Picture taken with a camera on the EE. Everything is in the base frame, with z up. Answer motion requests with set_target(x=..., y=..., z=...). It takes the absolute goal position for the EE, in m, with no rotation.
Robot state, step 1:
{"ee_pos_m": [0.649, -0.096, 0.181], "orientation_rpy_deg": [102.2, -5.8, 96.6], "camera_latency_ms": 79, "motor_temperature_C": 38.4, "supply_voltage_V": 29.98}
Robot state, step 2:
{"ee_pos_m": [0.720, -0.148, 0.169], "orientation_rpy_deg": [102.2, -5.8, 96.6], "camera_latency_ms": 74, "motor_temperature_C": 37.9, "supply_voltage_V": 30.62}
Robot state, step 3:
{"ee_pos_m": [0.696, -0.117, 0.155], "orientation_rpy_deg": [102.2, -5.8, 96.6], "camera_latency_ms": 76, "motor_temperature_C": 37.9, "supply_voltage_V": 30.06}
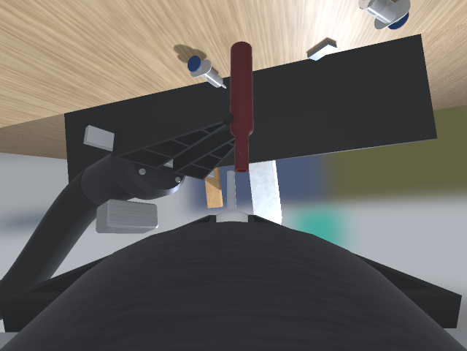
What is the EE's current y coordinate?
-0.117
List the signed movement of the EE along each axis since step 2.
[-0.024, 0.031, -0.014]
